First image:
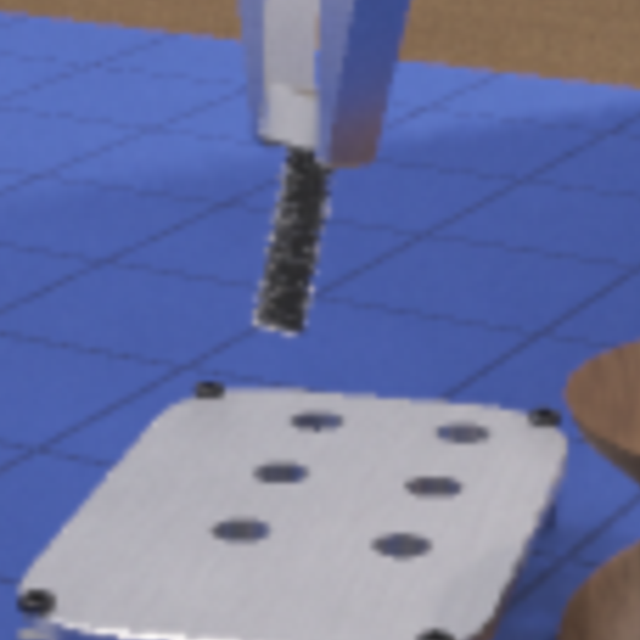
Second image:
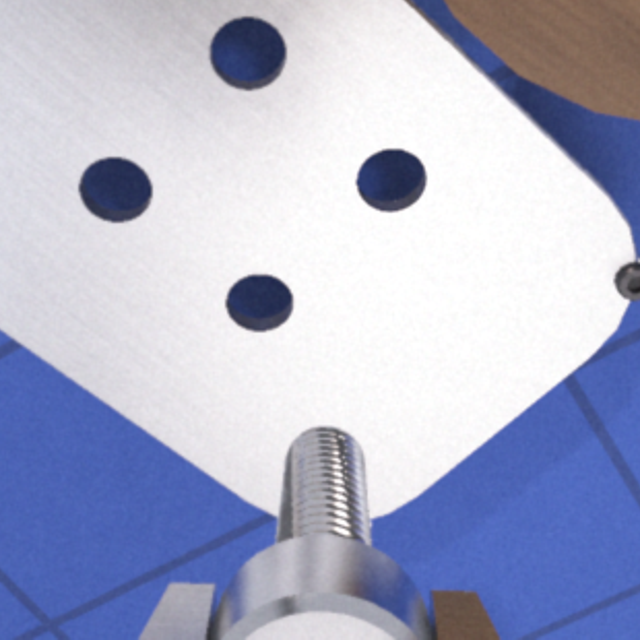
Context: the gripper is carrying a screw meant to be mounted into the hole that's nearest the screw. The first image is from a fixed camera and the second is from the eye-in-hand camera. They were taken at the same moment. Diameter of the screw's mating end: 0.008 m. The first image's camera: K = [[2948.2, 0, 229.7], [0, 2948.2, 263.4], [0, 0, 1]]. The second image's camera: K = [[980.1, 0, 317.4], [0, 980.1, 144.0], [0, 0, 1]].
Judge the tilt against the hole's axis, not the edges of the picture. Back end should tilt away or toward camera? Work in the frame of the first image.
toward
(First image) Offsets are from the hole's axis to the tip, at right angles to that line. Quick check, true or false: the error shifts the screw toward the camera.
True
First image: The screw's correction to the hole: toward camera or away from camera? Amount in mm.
Away from camera, 4.6 mm.
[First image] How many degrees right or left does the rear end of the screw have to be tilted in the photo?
11.1° left.
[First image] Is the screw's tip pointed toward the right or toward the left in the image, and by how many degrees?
Toward the left, 11.1°
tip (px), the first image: [278, 328]
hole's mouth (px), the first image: [241, 530]
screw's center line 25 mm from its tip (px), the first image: [312, 151]
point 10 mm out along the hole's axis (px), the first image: [240, 465]
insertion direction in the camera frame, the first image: [0.01, 0.96, 0.29]
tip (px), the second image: [325, 461]
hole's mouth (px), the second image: [260, 303]
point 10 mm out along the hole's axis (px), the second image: [259, 349]
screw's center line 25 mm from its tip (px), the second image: [322, 626]
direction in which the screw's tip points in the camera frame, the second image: [0.02, -0.15, 0.99]
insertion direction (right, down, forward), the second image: [-0.04, -0.40, 0.92]
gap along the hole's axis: 32.1 mm
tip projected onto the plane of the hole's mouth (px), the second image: [312, 285]
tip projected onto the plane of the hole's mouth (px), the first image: [279, 542]
